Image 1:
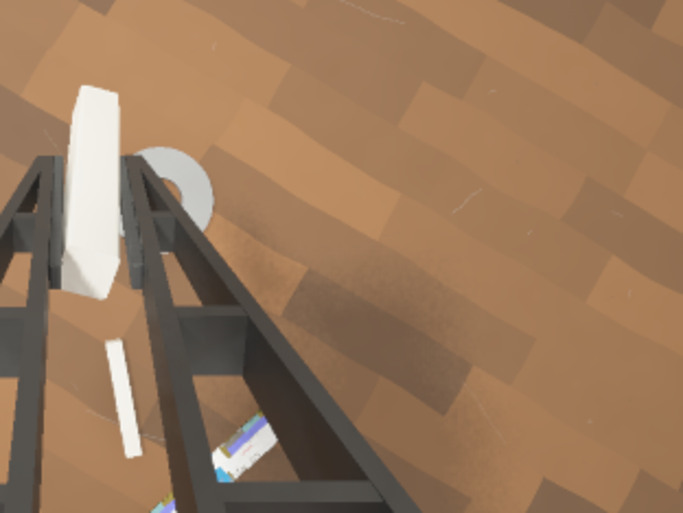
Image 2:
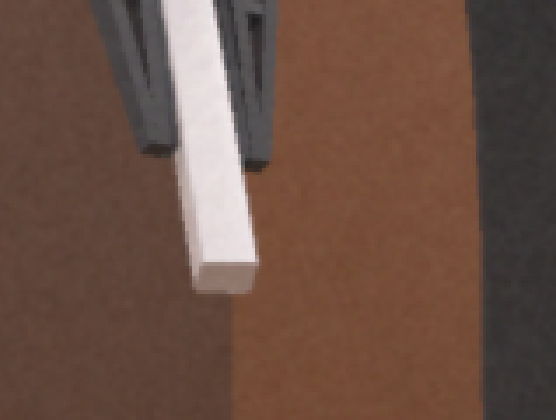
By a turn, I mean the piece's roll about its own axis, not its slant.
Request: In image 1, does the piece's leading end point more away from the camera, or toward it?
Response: Away
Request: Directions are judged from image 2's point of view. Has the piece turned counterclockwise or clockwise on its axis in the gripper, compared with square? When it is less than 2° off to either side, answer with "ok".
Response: Counterclockwise
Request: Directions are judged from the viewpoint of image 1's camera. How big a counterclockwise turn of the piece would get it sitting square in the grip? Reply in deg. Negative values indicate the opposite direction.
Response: +16
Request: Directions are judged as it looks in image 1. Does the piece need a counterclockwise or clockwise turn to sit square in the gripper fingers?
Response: Counterclockwise
